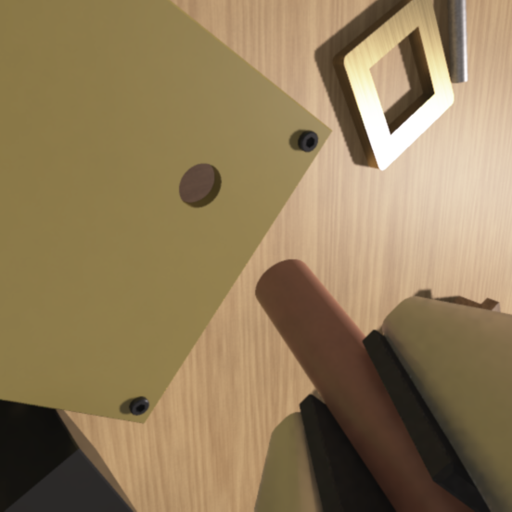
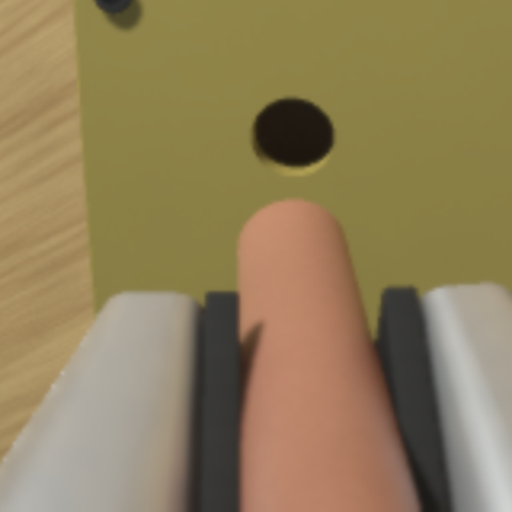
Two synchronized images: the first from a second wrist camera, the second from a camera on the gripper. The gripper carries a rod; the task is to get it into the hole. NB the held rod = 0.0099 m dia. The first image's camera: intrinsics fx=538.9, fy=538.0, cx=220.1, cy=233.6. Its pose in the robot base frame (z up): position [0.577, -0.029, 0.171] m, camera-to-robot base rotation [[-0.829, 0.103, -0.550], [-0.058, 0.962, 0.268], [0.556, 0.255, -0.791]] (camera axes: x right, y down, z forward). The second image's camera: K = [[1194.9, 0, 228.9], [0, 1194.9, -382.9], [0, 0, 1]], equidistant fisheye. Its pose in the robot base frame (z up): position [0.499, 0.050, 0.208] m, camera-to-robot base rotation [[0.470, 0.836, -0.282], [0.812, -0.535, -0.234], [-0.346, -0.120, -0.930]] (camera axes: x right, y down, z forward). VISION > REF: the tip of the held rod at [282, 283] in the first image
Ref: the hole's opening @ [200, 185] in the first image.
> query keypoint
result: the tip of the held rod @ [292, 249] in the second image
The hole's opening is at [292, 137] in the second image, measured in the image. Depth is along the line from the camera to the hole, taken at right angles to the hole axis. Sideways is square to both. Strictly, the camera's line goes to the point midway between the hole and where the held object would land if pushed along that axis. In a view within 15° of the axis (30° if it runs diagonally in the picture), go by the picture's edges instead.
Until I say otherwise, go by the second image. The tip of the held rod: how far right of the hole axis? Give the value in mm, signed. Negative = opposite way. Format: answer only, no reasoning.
4
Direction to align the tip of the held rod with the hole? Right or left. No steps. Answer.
Left
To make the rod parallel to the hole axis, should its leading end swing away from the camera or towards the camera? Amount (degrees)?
Towards, 4 degrees
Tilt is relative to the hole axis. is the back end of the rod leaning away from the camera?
no
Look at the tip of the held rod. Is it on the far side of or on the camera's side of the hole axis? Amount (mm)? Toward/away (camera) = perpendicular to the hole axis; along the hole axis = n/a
Camera's side, 1 mm
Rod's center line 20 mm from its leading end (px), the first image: [350, 375]
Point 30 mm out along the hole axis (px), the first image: [277, 246]
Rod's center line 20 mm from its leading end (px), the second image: [305, 343]
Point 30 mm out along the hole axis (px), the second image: [255, 225]
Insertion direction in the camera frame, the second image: [0.17, 0.13, 0.98]
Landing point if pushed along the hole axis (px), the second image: [328, 138]
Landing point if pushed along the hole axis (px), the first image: [189, 202]
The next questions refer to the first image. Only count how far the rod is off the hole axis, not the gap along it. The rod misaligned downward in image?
Yes
